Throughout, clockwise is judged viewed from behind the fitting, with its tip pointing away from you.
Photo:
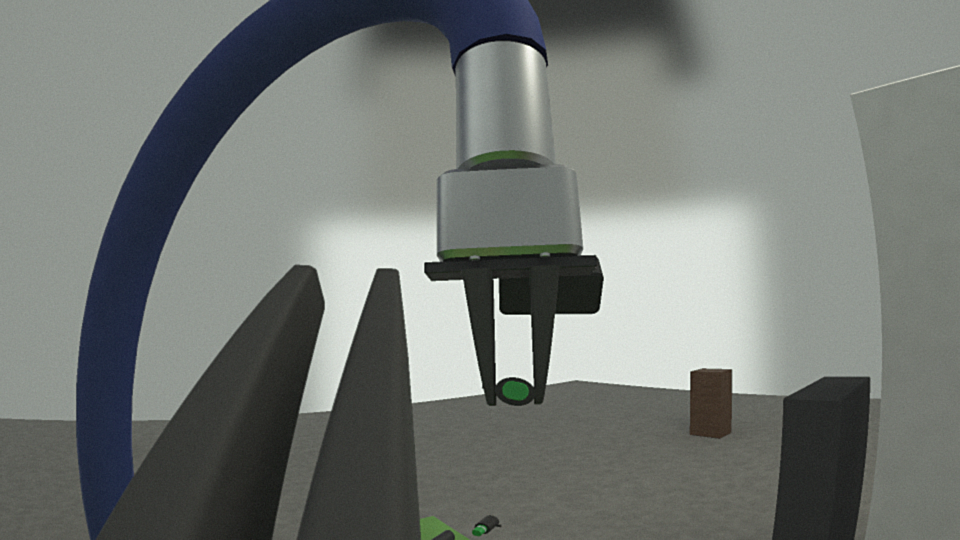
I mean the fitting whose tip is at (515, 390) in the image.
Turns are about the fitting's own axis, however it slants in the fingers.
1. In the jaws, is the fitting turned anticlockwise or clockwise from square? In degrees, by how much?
anticlockwise, 13 deg
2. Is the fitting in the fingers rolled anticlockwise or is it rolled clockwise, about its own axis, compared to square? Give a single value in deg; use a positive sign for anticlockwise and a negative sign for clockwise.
13
